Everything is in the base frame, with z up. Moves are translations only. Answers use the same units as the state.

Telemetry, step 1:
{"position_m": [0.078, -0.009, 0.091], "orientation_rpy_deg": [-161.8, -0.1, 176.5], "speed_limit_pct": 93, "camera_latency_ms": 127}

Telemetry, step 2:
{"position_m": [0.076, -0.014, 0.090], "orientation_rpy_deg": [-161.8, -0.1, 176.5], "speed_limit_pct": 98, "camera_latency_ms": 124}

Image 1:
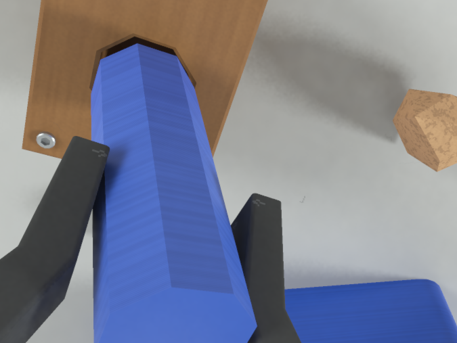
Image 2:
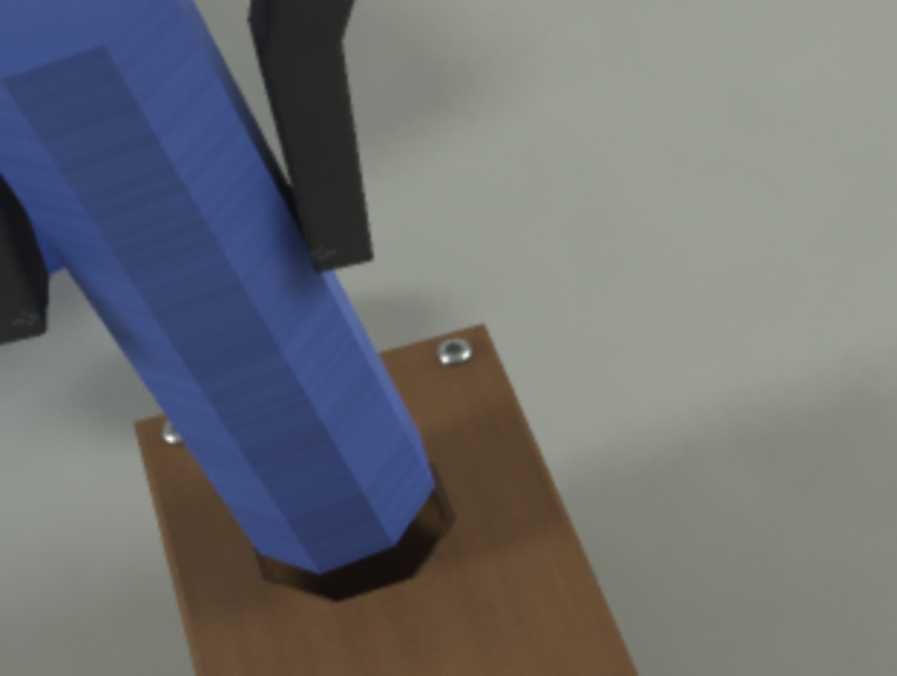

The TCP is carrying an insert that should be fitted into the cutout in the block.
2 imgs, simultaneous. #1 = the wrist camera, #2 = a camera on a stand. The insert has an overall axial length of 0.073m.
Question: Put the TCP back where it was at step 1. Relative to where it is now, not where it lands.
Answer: [0.002, 0.005, 0.001]
